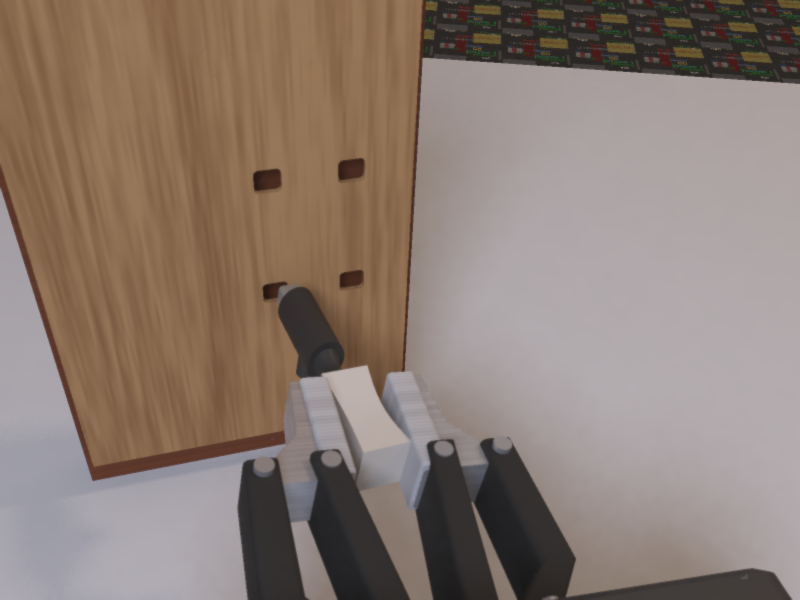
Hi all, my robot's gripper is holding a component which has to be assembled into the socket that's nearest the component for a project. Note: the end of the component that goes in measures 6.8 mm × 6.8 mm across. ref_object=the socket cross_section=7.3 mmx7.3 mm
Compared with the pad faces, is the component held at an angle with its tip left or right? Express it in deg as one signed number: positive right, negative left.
-9
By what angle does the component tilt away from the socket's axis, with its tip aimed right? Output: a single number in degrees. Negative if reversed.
-9
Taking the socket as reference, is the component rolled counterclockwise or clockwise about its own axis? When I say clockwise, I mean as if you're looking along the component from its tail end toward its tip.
clockwise
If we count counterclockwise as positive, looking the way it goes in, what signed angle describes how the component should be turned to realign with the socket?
9°
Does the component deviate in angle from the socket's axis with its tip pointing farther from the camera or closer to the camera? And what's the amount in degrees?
closer, 1 degree
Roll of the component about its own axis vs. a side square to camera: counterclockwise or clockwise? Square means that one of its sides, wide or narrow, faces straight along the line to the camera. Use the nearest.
clockwise
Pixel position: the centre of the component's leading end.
(288, 293)
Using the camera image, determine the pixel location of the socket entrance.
(275, 292)
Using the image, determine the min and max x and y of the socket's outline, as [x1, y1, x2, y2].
[262, 280, 289, 303]
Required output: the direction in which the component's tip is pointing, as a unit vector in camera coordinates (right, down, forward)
[-0.42, -0.62, 0.66]
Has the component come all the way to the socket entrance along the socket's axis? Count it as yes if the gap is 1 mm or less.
yes
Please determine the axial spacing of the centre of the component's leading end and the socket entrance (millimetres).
0.9 mm
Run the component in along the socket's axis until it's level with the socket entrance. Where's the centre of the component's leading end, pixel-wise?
(288, 291)
